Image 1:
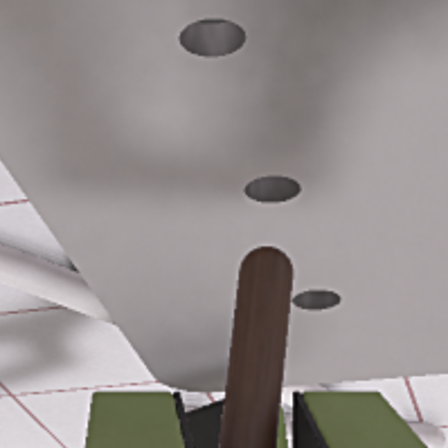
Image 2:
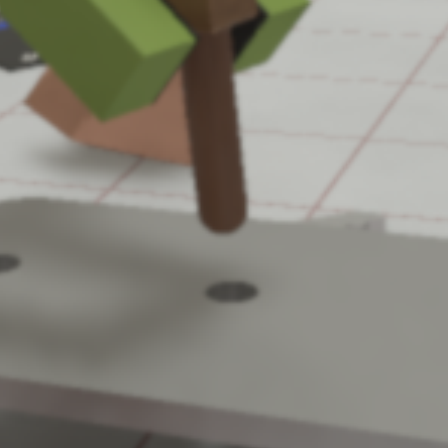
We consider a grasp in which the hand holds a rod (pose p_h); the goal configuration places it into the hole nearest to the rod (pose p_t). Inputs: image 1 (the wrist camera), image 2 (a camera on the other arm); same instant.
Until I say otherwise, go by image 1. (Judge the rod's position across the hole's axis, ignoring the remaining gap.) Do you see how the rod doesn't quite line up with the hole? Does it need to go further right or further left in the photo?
It needs to go further right.
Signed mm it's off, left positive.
0.6 mm
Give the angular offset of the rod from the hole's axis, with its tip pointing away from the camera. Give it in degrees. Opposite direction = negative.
1
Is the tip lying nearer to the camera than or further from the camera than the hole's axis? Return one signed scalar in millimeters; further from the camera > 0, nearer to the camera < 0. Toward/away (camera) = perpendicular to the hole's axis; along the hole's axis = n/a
-0.3
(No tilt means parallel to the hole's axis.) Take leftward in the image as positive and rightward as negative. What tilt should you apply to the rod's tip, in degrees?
7°
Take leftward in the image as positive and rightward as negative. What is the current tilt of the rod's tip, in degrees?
-7°
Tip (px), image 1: (268, 249)
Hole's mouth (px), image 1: (272, 189)
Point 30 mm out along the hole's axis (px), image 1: (278, 428)
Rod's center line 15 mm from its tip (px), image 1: (256, 367)
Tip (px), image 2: (225, 231)
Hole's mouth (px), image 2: (231, 292)
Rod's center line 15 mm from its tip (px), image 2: (212, 117)
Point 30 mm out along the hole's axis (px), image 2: (225, 54)
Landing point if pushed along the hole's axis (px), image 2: (227, 293)
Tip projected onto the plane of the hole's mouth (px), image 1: (267, 188)
